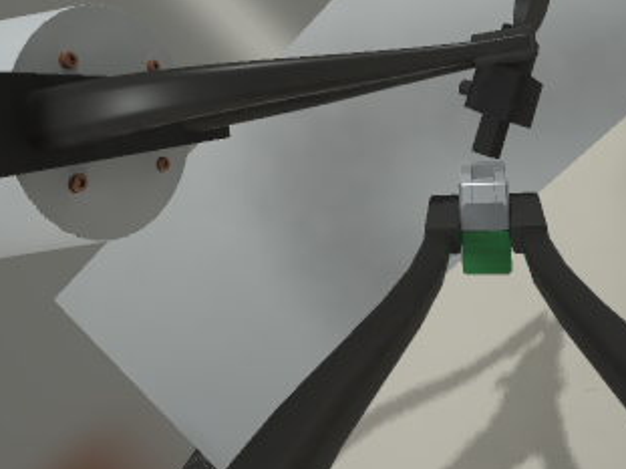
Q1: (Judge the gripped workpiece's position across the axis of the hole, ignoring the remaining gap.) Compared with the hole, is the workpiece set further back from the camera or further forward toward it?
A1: Further back
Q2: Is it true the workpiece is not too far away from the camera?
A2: No
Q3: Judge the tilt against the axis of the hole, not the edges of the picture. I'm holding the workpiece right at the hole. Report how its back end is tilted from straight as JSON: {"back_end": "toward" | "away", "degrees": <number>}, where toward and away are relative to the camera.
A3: {"back_end": "away", "degrees": 14}
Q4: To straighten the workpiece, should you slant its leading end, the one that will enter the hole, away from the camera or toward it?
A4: away
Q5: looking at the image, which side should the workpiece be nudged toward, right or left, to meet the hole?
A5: left
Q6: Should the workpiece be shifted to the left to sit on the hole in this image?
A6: Yes
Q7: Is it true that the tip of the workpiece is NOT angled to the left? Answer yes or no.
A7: no
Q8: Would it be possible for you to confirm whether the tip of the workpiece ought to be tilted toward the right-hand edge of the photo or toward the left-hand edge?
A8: It ought to be tilted toward the right-hand edge.
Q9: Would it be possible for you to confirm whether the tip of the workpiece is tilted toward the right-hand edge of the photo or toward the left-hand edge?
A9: It is tilted toward the left-hand edge.
